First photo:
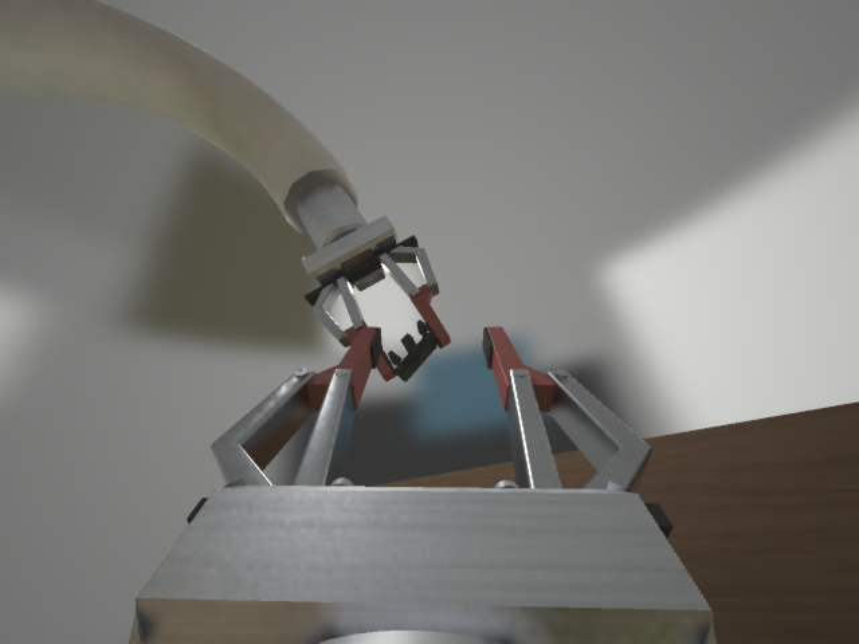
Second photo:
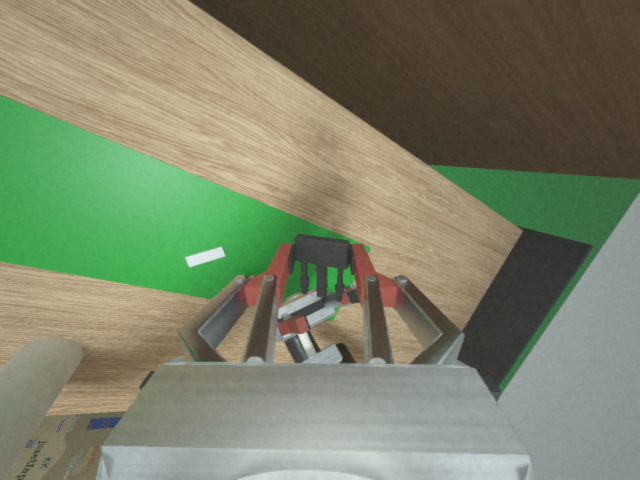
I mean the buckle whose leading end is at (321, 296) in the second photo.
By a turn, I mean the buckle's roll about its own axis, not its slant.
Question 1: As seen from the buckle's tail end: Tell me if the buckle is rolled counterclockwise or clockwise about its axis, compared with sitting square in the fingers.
clockwise

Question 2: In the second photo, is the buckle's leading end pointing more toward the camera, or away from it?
away

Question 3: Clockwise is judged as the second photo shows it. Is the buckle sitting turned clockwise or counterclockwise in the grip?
clockwise

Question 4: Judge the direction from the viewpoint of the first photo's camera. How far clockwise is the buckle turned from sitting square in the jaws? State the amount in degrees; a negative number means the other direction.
-18

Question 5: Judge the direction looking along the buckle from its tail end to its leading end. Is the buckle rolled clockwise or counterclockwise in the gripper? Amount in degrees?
clockwise, 18 degrees
